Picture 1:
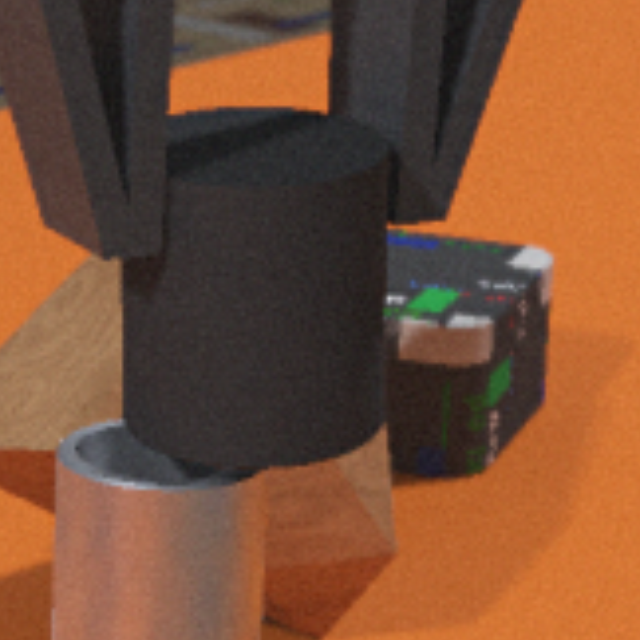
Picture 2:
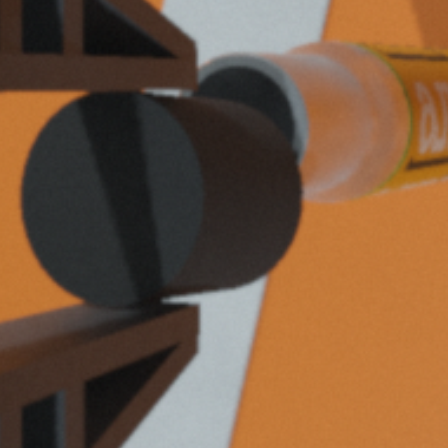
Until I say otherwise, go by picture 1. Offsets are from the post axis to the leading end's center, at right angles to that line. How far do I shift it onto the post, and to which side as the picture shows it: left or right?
6.3 mm to the left

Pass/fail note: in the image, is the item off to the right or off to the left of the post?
Off to the right

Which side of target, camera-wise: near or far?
Far.

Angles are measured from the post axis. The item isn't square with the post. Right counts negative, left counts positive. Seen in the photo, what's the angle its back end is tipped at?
2.1°

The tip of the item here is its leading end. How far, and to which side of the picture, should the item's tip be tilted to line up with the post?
2.1° to the left

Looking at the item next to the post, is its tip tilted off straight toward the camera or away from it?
Its tip is tilted off away from the camera.

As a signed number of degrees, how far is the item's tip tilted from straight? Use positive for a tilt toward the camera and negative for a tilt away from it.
-3.4°
